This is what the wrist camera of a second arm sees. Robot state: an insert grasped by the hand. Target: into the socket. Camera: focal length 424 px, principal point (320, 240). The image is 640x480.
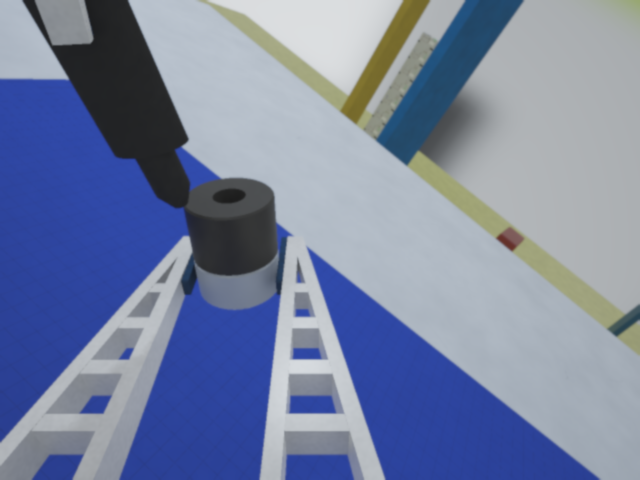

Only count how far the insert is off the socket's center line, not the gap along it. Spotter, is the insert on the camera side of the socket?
Yes

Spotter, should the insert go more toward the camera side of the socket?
No

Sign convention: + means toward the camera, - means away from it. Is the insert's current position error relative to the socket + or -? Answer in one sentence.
The error is +.

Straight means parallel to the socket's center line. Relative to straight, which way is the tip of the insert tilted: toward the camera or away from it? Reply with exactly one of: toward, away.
away

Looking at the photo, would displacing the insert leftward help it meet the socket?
No

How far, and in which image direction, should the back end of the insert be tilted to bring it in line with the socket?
12° to the right

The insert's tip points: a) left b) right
b
